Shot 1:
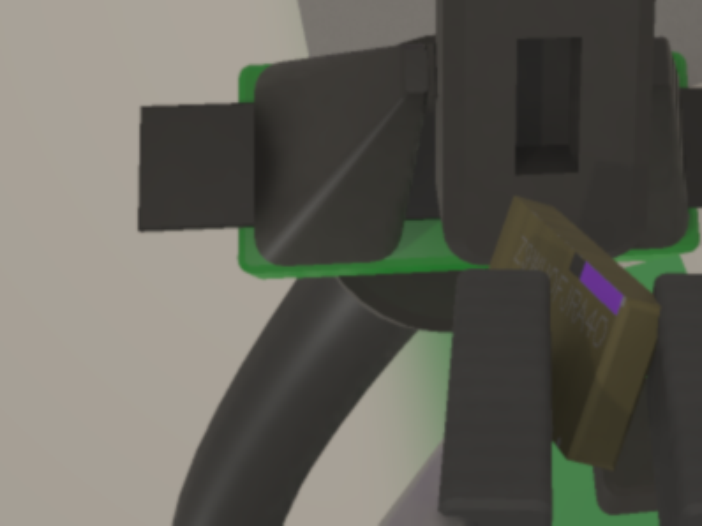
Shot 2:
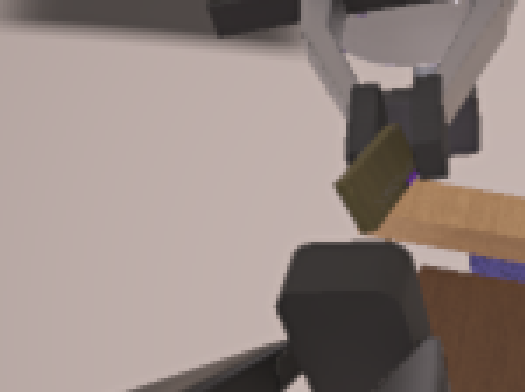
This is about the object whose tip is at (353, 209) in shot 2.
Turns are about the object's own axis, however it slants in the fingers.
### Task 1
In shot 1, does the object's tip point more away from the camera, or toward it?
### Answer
Away

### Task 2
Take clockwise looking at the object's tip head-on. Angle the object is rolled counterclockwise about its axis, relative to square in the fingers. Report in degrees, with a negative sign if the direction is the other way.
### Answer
19
